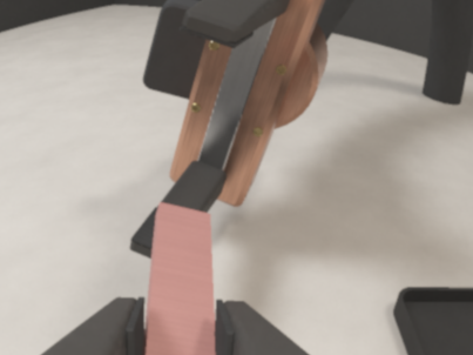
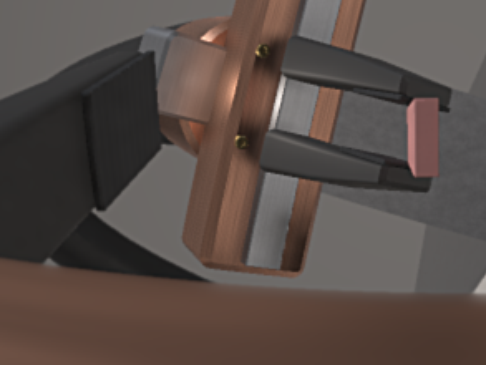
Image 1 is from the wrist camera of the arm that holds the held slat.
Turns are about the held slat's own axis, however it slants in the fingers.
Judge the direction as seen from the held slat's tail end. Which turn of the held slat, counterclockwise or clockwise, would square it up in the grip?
Counterclockwise
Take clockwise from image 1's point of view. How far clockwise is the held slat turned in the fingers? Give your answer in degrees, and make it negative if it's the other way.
+13
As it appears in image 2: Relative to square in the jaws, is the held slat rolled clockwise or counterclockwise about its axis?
Counterclockwise
